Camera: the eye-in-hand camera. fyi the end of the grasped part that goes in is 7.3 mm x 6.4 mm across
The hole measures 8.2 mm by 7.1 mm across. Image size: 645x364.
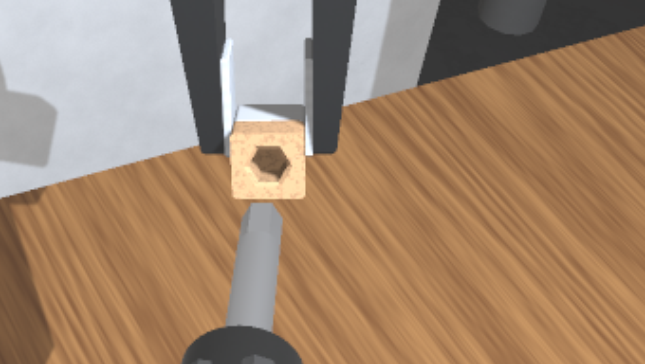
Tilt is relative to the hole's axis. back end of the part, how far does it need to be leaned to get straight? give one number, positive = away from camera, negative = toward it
-13°
